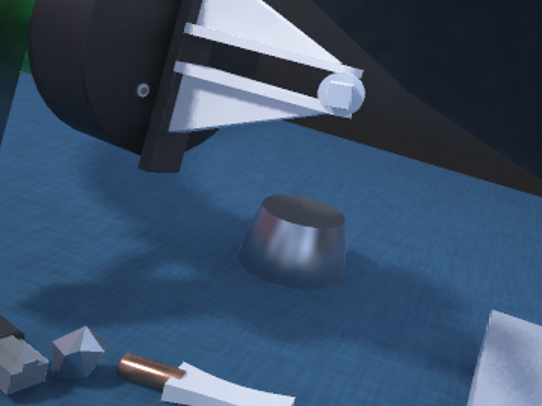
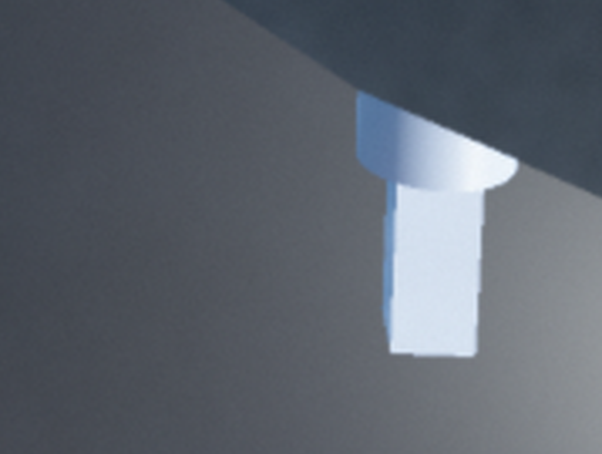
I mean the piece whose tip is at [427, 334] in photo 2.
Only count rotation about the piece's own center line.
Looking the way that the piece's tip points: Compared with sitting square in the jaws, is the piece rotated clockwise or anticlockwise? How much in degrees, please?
5 deg clockwise
